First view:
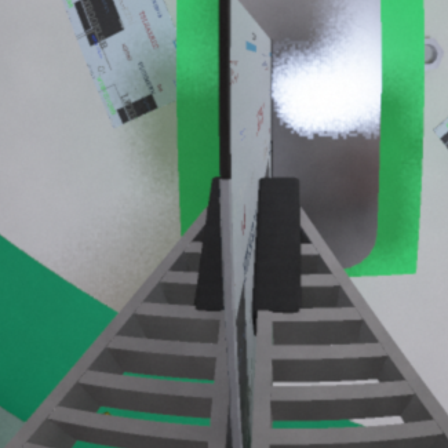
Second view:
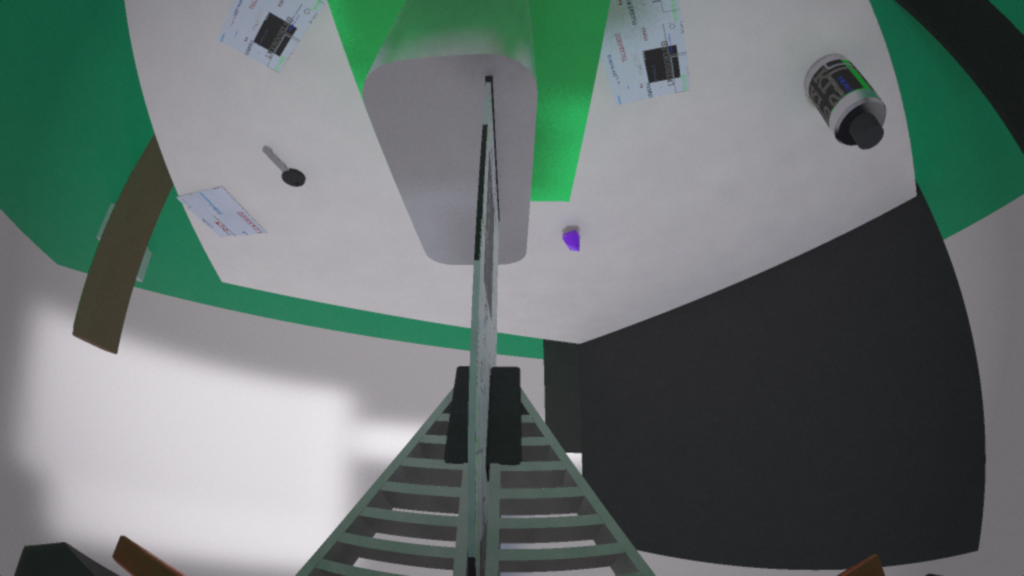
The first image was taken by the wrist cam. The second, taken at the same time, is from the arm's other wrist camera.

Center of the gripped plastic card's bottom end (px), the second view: (493, 168)
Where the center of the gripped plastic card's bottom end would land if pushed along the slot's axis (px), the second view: (493, 163)
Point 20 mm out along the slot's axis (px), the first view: (265, 165)
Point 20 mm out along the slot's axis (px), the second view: (491, 229)
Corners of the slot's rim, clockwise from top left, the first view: (266, 42), (272, 42), (273, 248), (267, 248)
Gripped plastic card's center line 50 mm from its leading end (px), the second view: (488, 371)
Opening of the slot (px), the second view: (493, 163)
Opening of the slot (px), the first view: (269, 149)
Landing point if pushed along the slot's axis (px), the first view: (269, 149)
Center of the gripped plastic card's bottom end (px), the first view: (269, 150)
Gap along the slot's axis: 1.7 mm
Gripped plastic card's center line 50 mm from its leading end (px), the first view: (256, 209)
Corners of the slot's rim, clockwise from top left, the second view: (485, 78), (492, 78), (499, 220), (494, 220)
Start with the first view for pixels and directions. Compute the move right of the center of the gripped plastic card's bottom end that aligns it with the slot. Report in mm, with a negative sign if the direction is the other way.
0.0
